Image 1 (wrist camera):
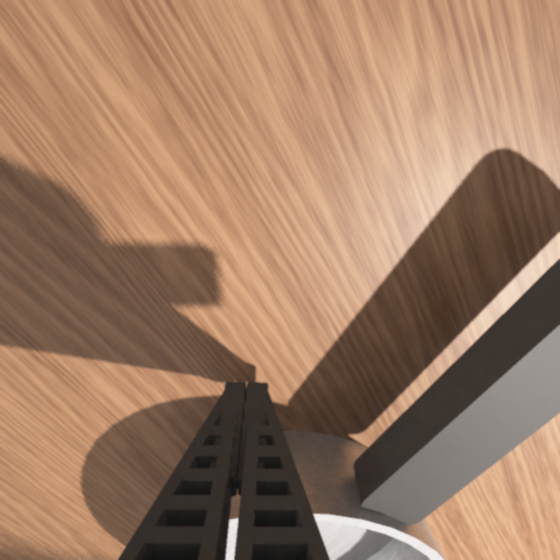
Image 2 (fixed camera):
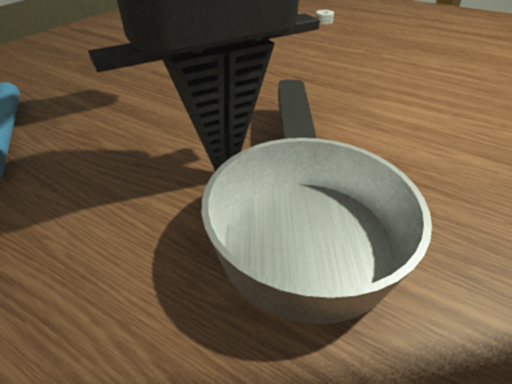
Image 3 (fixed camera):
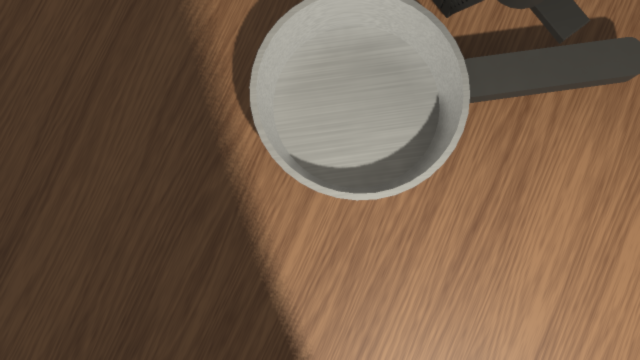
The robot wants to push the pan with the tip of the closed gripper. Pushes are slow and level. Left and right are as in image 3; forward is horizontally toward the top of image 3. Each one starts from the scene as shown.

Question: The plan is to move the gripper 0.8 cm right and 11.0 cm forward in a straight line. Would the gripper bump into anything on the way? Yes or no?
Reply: No

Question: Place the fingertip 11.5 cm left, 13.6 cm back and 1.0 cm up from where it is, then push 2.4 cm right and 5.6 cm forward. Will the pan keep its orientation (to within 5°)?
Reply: No

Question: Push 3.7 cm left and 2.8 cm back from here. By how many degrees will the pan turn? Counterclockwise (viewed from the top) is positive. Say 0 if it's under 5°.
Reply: 6

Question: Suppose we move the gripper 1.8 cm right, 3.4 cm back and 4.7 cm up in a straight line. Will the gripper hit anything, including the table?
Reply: No

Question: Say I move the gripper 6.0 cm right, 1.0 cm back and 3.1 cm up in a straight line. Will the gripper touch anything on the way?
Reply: No

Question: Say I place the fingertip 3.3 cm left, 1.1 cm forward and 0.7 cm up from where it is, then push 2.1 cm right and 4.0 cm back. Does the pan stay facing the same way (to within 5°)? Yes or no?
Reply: No

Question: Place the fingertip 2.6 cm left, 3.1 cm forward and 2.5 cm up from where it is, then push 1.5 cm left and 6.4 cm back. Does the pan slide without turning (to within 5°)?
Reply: Yes.

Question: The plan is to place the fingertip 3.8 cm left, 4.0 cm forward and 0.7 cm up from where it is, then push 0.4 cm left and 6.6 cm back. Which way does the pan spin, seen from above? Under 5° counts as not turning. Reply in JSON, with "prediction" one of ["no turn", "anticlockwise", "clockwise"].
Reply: {"prediction": "no turn"}

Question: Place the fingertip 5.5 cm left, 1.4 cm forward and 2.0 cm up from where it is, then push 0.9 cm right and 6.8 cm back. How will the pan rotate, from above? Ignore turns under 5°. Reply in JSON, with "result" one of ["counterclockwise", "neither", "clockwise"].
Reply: {"result": "neither"}
